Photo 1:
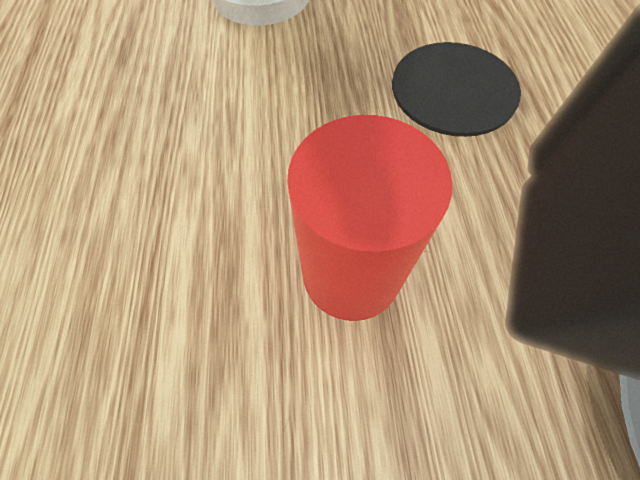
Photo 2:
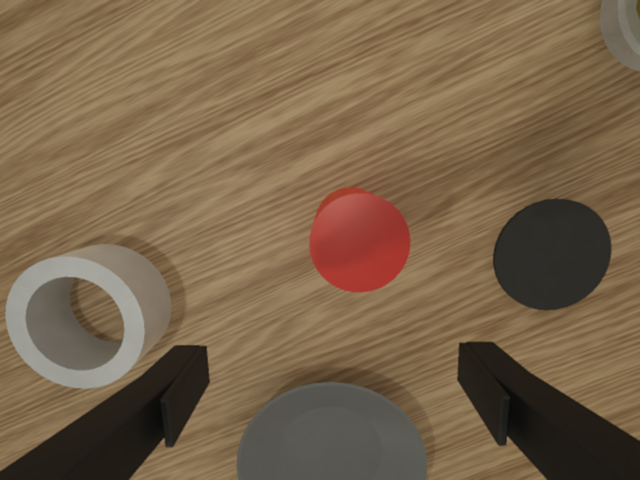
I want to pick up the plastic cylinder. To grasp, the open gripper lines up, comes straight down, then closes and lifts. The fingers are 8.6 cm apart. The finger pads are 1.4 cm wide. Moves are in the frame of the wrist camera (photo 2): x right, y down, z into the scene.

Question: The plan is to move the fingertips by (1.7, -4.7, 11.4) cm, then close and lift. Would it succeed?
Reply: Yes.

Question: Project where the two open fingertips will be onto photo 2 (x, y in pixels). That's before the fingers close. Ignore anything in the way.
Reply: (287, 233) and (417, 230)

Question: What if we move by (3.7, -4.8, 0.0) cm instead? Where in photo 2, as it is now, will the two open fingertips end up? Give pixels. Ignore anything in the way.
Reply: (313, 227) and (564, 222)

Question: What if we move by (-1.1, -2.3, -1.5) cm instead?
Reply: (158, 304) and (439, 299)
